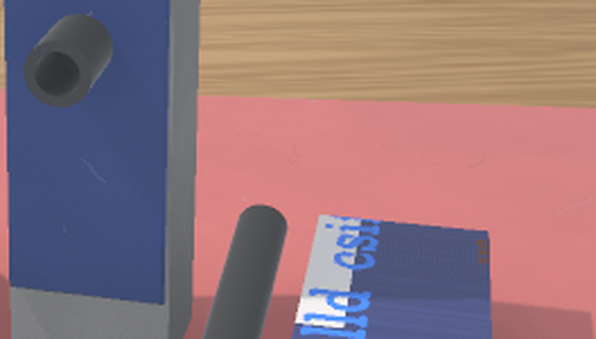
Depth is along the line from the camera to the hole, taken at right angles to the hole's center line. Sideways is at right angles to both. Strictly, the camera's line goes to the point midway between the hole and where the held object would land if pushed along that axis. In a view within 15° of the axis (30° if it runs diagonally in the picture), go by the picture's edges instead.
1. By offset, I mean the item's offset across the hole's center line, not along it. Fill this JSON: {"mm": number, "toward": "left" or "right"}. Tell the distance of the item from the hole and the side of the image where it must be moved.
{"mm": 41.9, "toward": "left"}

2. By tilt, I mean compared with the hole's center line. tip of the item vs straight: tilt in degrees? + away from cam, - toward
-6.8°

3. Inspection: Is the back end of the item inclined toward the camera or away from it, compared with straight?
The back end is inclined 6.8° away from the camera.

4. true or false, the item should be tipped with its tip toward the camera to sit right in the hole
false
